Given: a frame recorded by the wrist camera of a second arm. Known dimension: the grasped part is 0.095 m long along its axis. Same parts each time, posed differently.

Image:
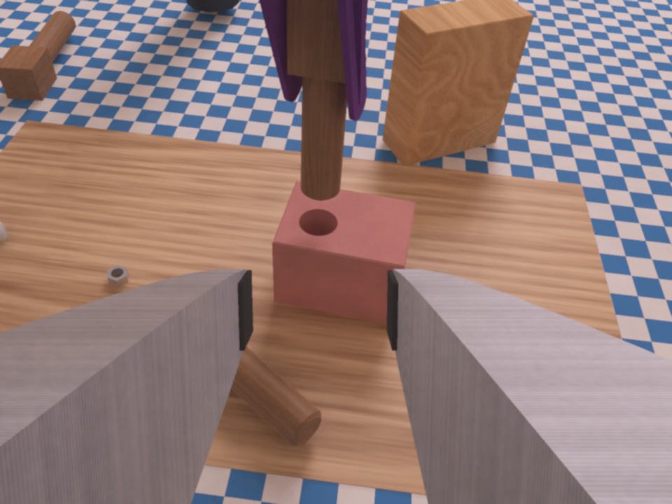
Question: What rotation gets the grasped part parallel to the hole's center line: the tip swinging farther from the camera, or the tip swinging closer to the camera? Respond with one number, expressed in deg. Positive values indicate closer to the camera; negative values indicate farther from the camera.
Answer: 0
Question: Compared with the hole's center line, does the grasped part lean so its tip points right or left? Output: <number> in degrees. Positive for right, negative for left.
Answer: 0
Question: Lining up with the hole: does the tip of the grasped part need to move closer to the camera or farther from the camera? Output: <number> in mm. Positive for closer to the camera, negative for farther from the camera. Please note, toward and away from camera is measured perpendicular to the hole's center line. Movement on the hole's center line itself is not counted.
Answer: 0.1
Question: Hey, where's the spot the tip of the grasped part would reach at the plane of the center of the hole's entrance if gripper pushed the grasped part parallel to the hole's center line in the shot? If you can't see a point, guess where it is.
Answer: (318, 222)

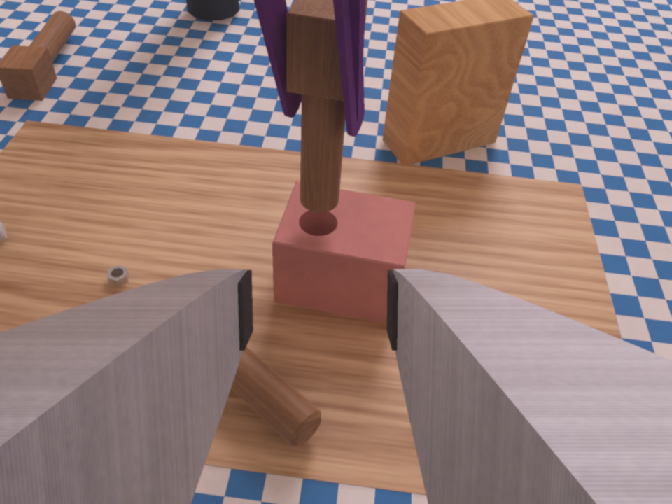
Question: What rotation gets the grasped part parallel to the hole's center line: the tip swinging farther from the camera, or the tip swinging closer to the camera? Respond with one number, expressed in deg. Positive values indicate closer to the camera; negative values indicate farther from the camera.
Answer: 0
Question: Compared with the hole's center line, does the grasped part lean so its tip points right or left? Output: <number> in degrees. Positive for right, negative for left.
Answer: 0
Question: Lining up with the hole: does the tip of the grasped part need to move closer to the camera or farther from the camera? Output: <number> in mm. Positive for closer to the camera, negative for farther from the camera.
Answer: 0.0
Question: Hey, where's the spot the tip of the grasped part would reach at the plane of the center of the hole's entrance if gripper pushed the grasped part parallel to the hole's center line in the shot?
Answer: (318, 222)

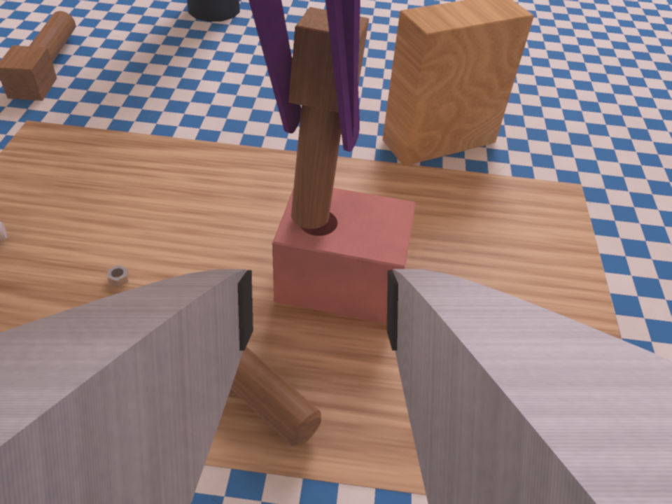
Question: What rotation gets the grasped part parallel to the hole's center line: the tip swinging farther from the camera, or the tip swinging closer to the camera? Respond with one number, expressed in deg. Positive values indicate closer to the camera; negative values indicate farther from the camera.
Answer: -7
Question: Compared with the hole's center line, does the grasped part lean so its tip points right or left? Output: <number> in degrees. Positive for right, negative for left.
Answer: -4
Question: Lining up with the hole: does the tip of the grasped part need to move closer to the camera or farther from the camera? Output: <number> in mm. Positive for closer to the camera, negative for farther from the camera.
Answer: -0.3
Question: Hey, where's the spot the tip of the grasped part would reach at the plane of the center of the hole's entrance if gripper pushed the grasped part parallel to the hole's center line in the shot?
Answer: (309, 222)

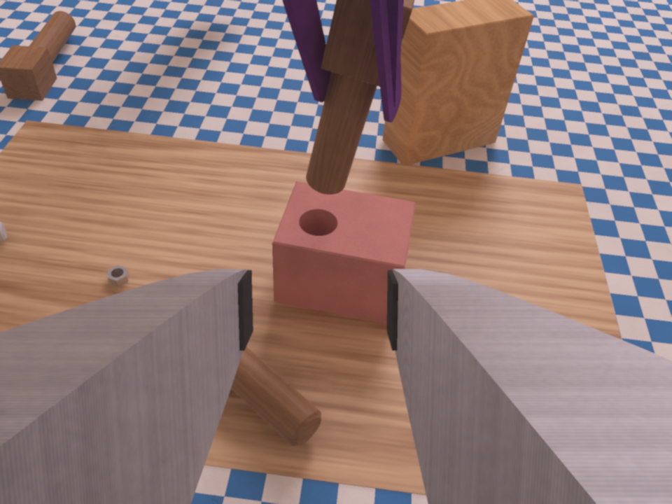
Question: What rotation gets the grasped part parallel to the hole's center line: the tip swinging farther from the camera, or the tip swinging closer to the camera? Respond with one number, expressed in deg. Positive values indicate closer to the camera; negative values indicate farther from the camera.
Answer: 3
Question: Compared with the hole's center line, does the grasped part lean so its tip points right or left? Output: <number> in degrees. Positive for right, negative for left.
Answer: -9
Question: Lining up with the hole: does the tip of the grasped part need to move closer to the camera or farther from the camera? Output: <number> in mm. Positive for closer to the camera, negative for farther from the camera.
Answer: -1.0
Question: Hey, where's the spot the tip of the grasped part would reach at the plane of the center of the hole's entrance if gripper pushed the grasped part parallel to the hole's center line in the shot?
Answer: (322, 223)

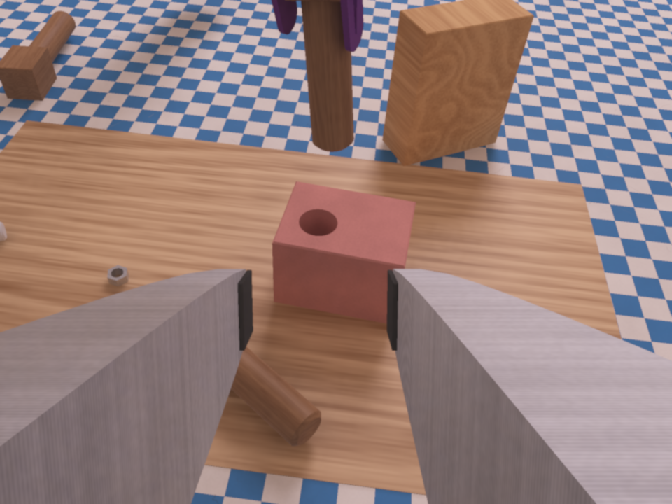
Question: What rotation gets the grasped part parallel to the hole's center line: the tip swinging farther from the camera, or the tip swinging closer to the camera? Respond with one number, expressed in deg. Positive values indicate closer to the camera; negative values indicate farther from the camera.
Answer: -7
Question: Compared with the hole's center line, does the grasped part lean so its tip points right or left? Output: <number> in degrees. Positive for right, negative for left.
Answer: 6
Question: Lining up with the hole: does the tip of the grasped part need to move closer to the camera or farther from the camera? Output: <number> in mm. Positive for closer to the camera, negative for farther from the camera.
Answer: 4.6
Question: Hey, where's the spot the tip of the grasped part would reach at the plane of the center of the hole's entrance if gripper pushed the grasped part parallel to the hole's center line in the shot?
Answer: (328, 216)

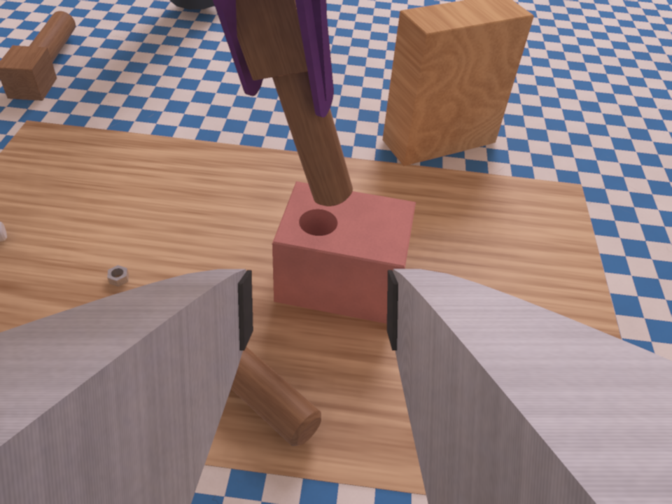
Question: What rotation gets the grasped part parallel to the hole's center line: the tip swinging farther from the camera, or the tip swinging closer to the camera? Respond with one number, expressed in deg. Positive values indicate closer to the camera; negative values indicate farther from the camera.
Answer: -7
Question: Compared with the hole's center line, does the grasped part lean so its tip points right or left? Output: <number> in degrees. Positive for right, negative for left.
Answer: 18
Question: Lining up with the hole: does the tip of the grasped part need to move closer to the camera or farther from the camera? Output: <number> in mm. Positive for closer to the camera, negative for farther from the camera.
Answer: -8.2
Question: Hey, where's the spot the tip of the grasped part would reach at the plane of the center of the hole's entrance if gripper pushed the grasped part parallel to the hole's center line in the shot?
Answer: (331, 234)

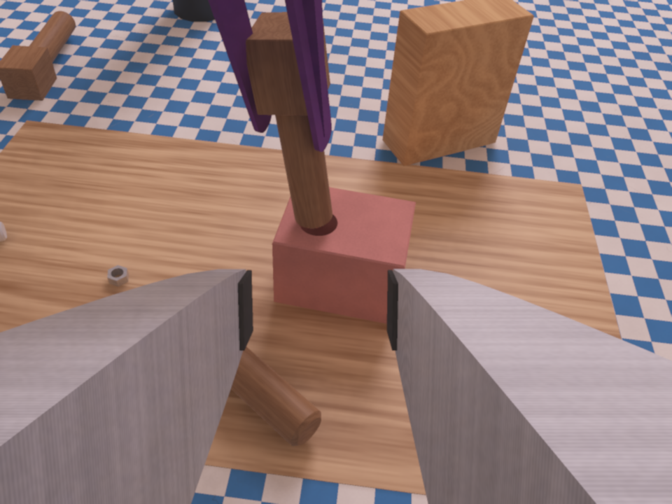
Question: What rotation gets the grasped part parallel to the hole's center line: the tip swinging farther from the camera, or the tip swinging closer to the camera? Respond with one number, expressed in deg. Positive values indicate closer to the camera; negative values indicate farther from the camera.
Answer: -3
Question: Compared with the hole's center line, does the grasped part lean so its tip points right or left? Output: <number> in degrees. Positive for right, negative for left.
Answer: 9
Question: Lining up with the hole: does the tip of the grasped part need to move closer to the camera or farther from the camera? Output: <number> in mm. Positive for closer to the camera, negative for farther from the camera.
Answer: -1.0
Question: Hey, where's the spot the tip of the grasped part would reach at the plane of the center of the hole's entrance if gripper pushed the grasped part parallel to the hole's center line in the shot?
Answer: (314, 223)

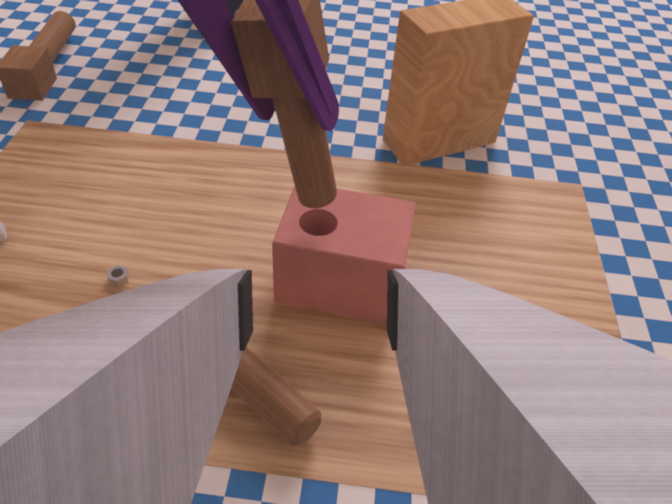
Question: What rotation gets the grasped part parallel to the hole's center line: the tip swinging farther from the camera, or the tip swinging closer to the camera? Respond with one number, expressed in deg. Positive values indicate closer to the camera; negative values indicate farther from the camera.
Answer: 4
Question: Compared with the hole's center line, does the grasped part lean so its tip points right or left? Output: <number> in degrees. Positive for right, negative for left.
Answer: 11
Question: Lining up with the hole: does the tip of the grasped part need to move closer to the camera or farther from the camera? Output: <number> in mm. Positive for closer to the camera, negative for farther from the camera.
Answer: -1.6
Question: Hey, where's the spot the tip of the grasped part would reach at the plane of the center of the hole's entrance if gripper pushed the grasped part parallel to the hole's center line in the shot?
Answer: (316, 224)
